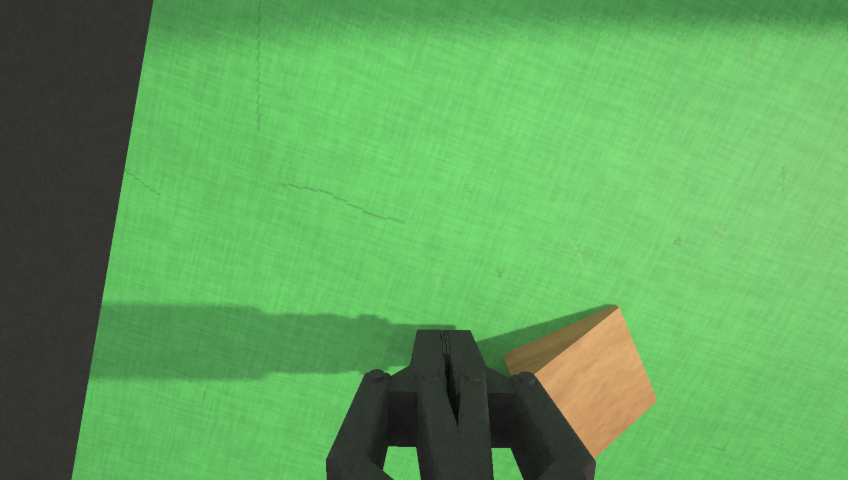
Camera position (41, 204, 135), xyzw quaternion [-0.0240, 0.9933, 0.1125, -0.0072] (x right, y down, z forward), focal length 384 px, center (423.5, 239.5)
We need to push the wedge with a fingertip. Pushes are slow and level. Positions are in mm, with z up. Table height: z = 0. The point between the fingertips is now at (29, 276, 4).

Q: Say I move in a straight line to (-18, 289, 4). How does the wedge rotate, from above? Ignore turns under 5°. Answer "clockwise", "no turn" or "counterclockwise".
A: clockwise
